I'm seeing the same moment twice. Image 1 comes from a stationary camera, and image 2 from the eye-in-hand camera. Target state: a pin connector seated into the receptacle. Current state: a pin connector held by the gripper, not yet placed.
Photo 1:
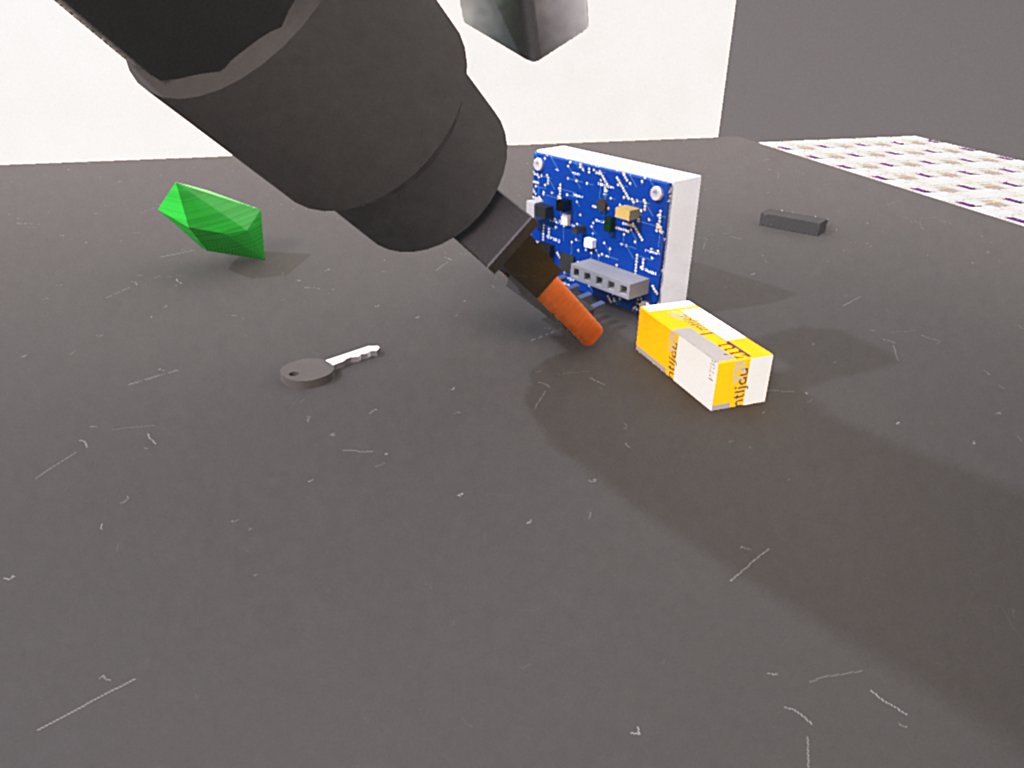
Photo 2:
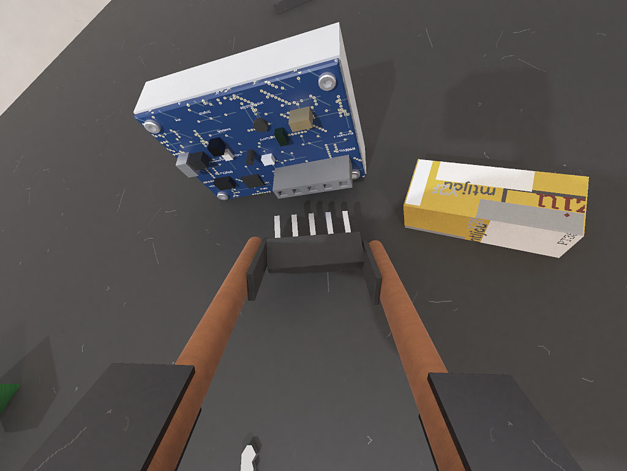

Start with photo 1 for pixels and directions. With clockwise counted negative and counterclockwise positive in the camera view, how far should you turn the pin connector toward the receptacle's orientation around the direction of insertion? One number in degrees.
+18°

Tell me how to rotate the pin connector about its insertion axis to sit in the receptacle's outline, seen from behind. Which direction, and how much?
Counterclockwise, 18 degrees

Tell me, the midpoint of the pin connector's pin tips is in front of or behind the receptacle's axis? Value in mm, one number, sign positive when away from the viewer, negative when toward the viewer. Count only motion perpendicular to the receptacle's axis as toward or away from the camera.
-0.9

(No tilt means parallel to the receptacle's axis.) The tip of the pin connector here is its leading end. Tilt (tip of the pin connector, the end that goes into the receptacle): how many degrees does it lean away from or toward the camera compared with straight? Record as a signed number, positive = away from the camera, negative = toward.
6°

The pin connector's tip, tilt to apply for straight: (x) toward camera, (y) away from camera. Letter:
x

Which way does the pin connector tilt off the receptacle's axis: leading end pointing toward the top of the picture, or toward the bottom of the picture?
up

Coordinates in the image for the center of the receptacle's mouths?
[598, 281]

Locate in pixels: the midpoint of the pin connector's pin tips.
[577, 286]

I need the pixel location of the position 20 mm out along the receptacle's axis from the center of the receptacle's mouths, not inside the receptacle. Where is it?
[569, 289]

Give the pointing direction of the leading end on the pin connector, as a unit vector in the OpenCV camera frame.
[0.67, -0.33, 0.66]

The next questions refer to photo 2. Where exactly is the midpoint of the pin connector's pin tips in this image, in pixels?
[311, 214]

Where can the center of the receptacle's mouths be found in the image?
[311, 189]

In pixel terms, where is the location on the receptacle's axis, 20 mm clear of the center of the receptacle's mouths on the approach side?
[310, 224]

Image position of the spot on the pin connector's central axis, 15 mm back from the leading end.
[313, 242]

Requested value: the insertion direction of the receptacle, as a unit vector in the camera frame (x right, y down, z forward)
[0.03, -0.90, 0.43]

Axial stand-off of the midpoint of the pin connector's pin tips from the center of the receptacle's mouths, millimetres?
15.5 mm

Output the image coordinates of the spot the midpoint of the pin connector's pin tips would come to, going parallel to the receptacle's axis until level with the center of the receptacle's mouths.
[312, 187]

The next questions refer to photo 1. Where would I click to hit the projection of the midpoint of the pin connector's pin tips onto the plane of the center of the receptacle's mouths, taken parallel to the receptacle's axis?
[599, 279]

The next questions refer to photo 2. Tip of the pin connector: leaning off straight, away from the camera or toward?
Away
